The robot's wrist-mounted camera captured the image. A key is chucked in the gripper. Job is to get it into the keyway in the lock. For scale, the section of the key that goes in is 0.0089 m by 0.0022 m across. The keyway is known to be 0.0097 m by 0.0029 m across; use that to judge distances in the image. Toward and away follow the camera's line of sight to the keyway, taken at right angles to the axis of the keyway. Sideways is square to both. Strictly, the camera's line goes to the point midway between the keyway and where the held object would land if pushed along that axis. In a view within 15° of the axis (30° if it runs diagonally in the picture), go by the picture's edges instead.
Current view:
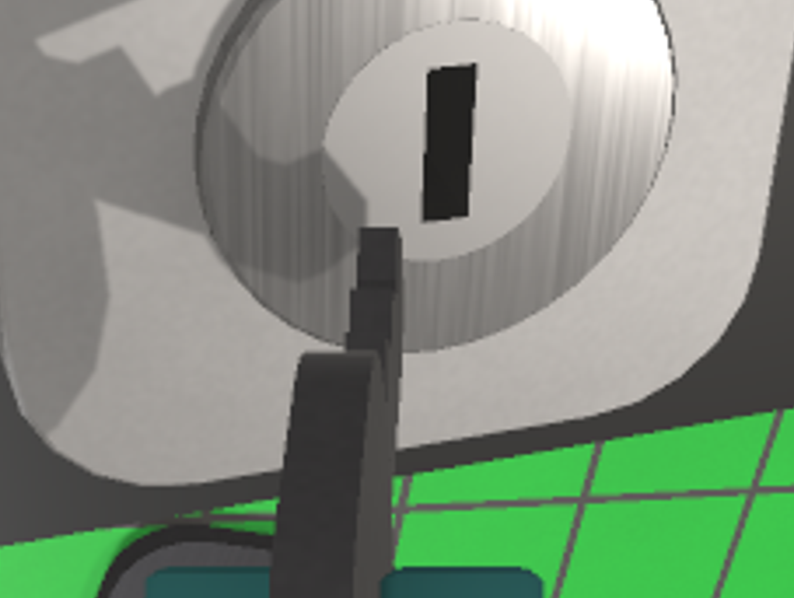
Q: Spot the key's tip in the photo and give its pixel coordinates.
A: (383, 258)

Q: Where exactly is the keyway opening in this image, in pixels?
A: (448, 144)

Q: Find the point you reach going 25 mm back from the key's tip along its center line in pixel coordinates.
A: (358, 523)

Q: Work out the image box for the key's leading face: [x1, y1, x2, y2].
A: [363, 237, 403, 279]

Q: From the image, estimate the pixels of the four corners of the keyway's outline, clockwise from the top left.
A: (427, 68), (477, 62), (467, 216), (420, 223)

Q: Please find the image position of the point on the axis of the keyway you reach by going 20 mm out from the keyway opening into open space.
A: (580, 342)

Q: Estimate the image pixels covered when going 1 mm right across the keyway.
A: 17.8

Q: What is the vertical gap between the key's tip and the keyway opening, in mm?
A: 2.3 mm

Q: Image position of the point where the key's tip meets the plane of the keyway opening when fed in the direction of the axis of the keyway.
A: (370, 237)

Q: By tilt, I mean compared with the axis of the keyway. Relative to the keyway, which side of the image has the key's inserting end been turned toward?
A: Right

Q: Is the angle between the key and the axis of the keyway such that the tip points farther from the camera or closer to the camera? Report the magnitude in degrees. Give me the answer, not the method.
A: Farther, 13 degrees

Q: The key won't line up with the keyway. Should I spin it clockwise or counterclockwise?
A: Spin it 4° clockwise.

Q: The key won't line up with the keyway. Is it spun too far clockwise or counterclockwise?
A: It's spun 4° too far counterclockwise.

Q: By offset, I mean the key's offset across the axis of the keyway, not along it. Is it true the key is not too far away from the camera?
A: No

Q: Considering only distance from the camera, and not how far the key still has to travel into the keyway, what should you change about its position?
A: Move it closer to the camera

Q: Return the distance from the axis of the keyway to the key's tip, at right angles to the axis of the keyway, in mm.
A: 7.0 mm
